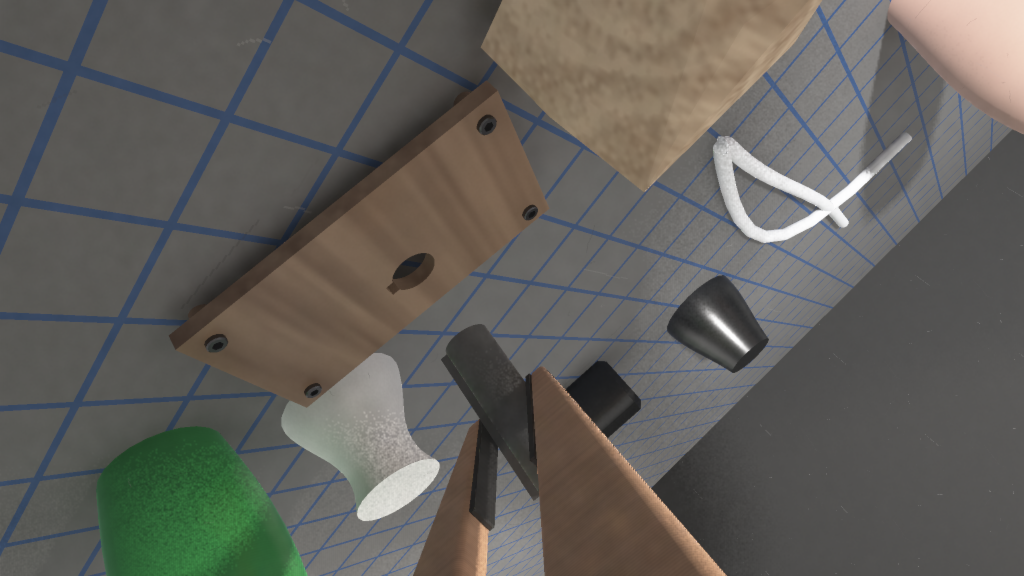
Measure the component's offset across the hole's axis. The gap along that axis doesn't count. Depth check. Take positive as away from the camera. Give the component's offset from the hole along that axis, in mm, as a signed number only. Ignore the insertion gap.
-5
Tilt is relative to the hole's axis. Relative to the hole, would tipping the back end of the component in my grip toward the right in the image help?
Yes
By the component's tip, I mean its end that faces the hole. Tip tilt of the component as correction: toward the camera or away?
As correction, the tip should be tilted 2° away from the camera.
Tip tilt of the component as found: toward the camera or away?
As found, the tip is tilted 2° toward the camera.
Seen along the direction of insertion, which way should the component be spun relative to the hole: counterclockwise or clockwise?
It should be spun clockwise.
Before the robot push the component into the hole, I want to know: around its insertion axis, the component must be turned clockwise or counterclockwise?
Clockwise
